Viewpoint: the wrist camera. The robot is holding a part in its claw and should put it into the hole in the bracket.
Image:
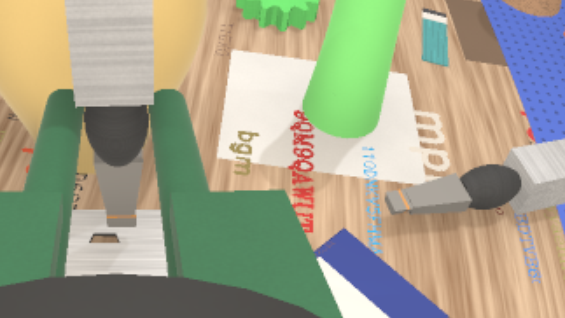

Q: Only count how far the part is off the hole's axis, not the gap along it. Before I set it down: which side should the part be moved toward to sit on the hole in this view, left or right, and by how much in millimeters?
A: Left, 5.3 millimeters
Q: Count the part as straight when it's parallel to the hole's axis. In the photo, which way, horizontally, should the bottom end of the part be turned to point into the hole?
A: Left
